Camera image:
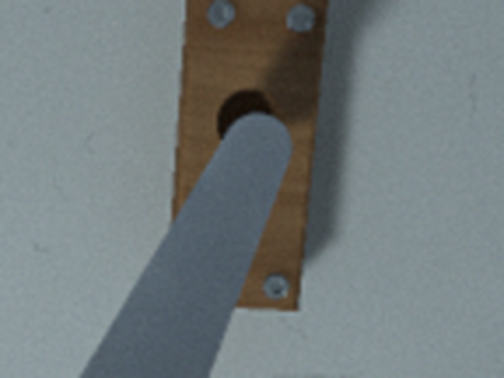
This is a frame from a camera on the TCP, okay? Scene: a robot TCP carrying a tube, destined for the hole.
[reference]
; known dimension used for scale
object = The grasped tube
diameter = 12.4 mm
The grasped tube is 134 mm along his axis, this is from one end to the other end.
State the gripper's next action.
Tilt the tube's tail end 14° right and 10° toward the top of the picture, pivoting on its tip. Move the tube 3 mm toward the top of the picture. Then guide it straight in.
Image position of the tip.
(257, 147)
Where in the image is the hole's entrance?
(250, 122)
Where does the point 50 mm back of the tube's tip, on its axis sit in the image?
(211, 243)
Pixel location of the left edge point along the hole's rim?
(216, 122)
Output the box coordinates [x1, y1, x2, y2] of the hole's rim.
[216, 88, 283, 156]
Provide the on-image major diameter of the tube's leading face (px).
68 px
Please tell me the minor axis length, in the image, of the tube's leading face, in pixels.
65 px
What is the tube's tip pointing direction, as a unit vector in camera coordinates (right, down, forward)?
[0.24, -0.38, 0.89]
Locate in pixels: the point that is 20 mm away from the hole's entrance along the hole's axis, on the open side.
(263, 130)
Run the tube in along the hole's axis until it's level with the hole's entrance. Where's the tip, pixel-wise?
(248, 139)
